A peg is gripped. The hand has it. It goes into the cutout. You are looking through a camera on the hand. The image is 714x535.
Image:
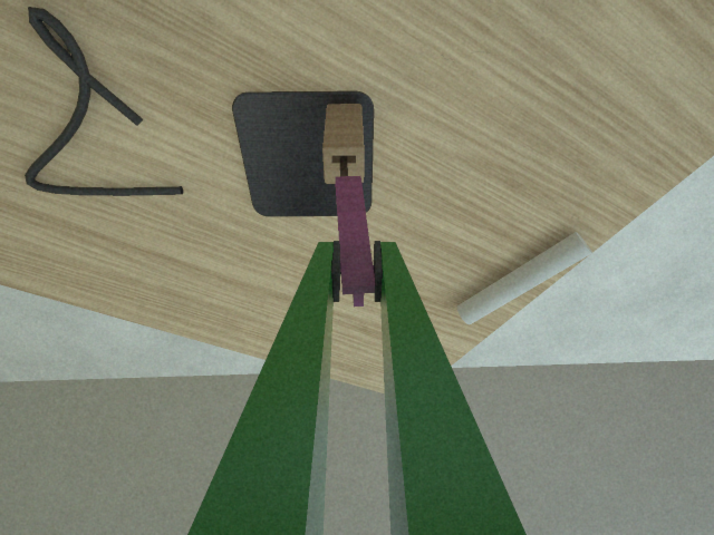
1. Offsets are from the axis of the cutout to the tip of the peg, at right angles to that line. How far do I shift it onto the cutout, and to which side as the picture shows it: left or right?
2 mm to the left
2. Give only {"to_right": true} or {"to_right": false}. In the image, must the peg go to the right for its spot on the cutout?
{"to_right": false}
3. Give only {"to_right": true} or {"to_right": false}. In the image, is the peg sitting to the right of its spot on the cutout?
{"to_right": true}
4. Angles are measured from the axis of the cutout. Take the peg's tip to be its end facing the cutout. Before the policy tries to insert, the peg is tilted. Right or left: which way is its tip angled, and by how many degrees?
Left, 3.5 degrees
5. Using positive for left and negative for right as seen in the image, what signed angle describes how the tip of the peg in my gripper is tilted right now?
3.5°
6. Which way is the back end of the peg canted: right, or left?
It's canted right.
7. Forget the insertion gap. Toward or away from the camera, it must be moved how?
Away from the camera
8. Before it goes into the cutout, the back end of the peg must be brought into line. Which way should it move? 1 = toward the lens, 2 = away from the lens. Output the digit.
1
